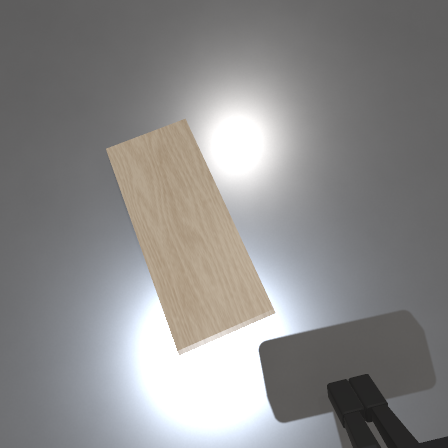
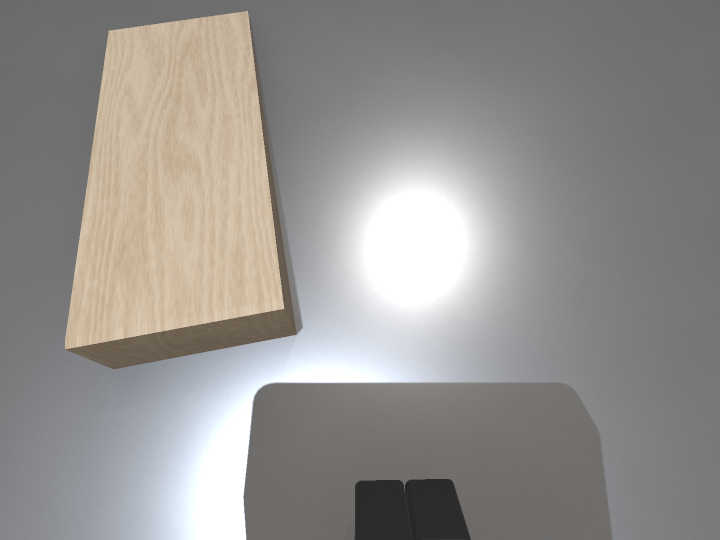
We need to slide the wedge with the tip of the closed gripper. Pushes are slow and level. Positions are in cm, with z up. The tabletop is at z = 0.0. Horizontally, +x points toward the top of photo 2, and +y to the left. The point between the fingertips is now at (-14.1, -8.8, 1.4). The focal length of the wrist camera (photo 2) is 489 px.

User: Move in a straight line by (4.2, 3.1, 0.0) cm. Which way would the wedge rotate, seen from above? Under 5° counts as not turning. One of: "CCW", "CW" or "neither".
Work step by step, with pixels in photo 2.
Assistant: The push goes from (404, 498) to (258, 294).
In photo 2, it goes mostly up.
The center of mass is at (186, 193). Projected to the push's height, it's at (177, 179).
The push's line passes through the center of mass.
Pushing up, through the center of mass, slides it with almost no turn.
Answer: neither

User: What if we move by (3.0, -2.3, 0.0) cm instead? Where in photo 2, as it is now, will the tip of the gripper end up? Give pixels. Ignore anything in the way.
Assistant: (505, 345)

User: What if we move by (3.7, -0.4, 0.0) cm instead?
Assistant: (417, 312)
